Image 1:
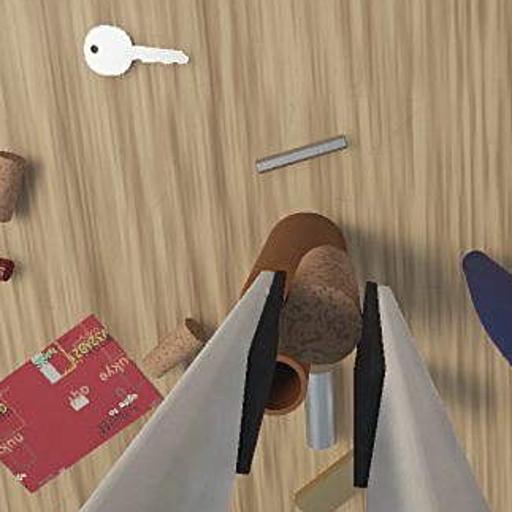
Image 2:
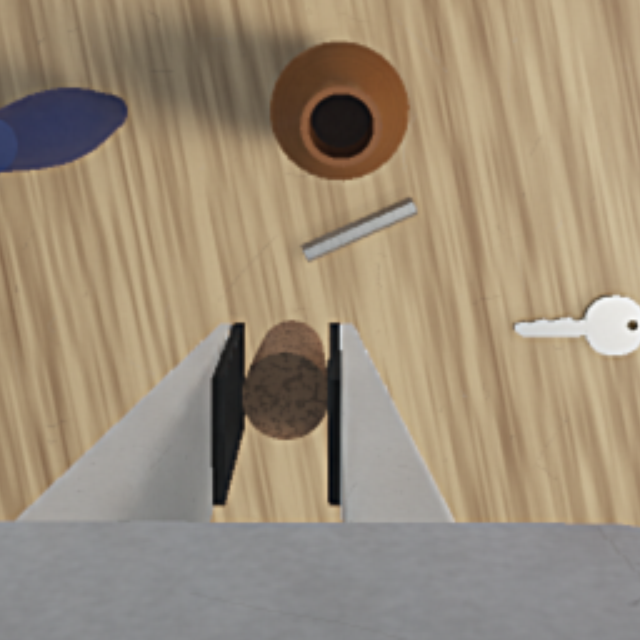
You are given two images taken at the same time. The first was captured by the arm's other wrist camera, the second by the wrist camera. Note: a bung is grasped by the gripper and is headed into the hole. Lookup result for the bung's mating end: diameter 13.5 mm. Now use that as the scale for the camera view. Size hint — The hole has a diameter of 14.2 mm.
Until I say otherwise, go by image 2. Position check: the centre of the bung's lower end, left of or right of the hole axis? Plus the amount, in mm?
9.5 mm left

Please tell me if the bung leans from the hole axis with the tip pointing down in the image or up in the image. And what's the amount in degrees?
1.7 degrees down

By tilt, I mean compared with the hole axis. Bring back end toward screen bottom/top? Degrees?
Toward screen bottom, 1.7°

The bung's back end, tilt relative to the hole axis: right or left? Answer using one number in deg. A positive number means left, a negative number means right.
0.0

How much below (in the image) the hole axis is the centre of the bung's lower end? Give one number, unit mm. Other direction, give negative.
40.8

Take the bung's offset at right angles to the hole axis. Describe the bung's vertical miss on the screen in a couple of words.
Too far down
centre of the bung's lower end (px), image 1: [326, 273]
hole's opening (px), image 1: [274, 385]
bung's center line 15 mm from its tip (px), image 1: [323, 298]
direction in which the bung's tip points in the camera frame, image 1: [0.00, -0.24, 0.97]
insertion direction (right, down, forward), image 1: [-0.01, -0.21, 0.98]
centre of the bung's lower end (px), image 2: [292, 352]
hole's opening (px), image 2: [341, 126]
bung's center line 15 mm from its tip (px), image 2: [288, 373]
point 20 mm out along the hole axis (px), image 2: [342, 133]
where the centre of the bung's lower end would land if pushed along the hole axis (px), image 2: [297, 315]
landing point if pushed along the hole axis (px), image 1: [330, 240]
